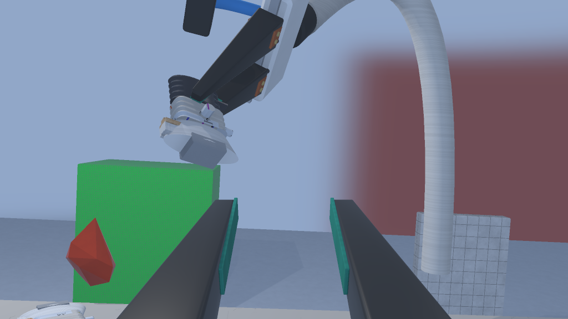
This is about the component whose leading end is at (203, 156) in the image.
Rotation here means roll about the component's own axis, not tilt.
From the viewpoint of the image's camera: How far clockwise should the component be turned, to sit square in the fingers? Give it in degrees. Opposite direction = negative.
-20
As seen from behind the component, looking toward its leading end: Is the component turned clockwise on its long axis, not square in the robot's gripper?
No
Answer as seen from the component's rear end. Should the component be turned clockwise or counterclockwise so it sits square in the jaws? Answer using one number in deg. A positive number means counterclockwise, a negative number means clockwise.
-20
